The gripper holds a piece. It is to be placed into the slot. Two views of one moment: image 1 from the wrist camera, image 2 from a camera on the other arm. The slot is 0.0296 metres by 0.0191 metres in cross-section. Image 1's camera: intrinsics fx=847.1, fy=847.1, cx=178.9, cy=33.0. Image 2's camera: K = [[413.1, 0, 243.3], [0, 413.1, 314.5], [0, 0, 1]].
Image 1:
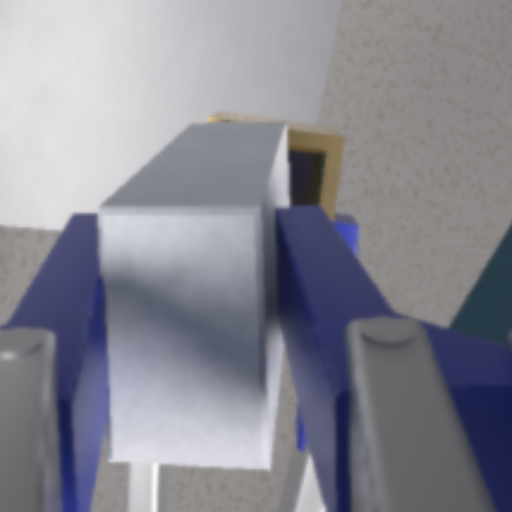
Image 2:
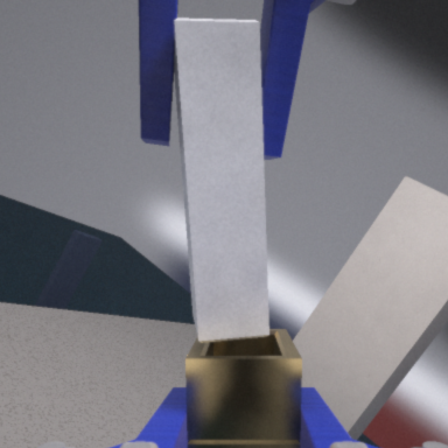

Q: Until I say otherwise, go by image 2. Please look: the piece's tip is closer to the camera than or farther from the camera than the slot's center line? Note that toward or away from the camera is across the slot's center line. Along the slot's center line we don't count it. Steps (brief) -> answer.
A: Tip at (227, 325), slot at (243, 341)
Gap along the axis ≈ 3.5 mm
Pushed straight in, it lands at (227, 337)
Its miss has a component of 3.7 px farther from the camera
Scale that way ≈ 0.75 px/mm
Offset = 3.7 / 0.75 = 4.9 mm
So: farther

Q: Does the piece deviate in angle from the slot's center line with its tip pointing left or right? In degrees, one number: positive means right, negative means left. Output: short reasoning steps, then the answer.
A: Tip at (227, 325)
50 mm back along its center line: (216, 137)
If it were straight, that would be at (226, 141)
The difference has a component of 9.1 px left
At about 3.83 px/mm, that's 9.1 / 3.83 = 2.4 mm
Its back end leans asin(2.4 / 50) = 3° that way, so its tip points right
So: 3

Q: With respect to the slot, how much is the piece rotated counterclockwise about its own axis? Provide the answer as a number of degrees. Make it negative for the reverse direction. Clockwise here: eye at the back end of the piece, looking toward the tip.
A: 10

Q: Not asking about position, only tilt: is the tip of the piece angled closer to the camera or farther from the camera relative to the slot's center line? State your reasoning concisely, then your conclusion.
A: If it were straight, the piece would be seen about 80° from end-on
It's seen about 74° from end-on
Its back end leans 80 - 74 = 6° closer to the camera, so its tip points farther from the camera
So: farther

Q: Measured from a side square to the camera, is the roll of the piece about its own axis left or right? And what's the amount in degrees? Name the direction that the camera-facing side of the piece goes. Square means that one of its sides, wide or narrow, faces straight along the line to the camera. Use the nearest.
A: right, 7°

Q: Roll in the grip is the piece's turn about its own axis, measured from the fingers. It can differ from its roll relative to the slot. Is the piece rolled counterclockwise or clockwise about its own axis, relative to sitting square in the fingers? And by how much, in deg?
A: 0°
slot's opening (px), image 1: (262, 222)
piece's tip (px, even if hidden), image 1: (241, 195)
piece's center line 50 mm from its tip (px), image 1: (207, 277)
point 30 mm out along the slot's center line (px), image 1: (261, 252)
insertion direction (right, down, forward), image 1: [0.11, 0.06, 0.99]
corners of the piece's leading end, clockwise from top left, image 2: (195, 317), (247, 312), (266, 336), (201, 342)
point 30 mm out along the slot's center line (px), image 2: (243, 230)
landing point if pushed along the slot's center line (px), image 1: (242, 193)
